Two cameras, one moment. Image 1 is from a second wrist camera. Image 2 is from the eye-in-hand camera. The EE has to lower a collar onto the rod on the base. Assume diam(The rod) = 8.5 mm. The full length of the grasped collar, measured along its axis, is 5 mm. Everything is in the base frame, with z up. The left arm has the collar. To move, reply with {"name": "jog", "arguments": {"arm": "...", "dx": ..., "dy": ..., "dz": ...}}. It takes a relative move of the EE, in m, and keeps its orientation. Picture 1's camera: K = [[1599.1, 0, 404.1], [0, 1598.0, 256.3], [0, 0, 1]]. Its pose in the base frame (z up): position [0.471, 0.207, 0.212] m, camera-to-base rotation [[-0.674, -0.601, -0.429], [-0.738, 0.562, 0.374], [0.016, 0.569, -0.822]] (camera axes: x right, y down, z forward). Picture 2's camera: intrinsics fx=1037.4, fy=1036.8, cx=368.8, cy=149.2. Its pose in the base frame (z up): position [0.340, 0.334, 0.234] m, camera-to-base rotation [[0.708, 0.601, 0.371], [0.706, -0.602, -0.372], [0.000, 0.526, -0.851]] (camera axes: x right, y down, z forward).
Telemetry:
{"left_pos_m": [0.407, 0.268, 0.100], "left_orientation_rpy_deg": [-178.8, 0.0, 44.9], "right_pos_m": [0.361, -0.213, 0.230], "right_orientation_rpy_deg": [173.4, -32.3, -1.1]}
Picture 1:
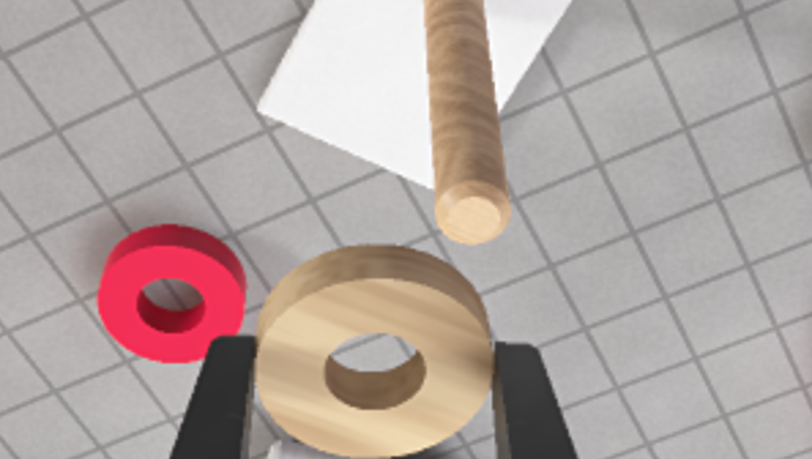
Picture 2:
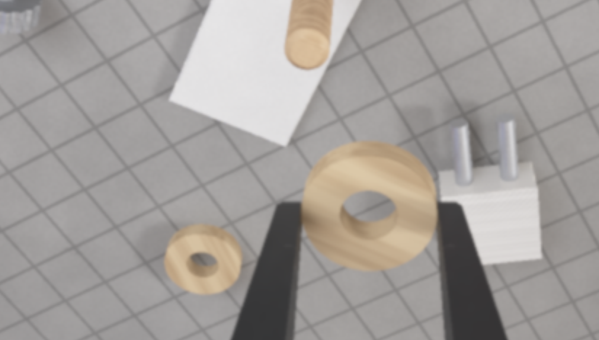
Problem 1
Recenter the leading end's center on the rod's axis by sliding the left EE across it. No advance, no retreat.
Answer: {"name": "jog", "arguments": {"arm": "left", "dx": -0.015, "dy": -0.002, "dz": 0.000}}
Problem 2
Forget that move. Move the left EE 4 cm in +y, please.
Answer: {"name": "jog", "arguments": {"arm": "left", "dx": 0.000, "dy": 0.040, "dz": 0.000}}
